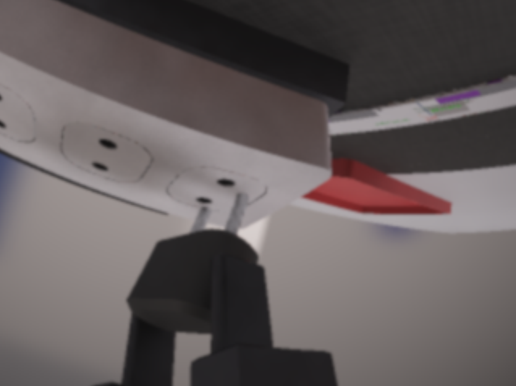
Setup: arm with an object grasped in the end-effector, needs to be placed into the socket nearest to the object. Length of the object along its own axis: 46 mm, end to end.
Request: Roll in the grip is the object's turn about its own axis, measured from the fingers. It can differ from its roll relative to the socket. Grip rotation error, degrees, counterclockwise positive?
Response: -10°
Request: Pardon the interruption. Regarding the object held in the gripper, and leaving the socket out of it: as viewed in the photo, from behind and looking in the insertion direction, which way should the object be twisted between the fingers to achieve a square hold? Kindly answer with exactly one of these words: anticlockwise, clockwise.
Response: anticlockwise
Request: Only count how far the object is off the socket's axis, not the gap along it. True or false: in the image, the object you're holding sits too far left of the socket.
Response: False
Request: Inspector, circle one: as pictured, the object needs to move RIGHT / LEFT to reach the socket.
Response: Left
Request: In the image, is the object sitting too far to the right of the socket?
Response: Yes
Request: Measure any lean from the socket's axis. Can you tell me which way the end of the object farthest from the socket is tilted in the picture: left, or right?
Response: Left
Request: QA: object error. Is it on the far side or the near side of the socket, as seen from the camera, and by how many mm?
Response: Far side, 6 mm
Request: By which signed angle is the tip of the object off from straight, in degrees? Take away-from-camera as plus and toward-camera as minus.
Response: +11°
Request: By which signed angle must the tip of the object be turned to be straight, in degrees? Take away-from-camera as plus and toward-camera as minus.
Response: -11°
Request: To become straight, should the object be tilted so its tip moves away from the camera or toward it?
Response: It should be tilted so its tip moves toward the camera.
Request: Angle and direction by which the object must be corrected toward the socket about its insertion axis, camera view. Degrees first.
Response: 17° counterclockwise
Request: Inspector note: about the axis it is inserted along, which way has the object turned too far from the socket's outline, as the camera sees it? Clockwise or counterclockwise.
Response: clockwise
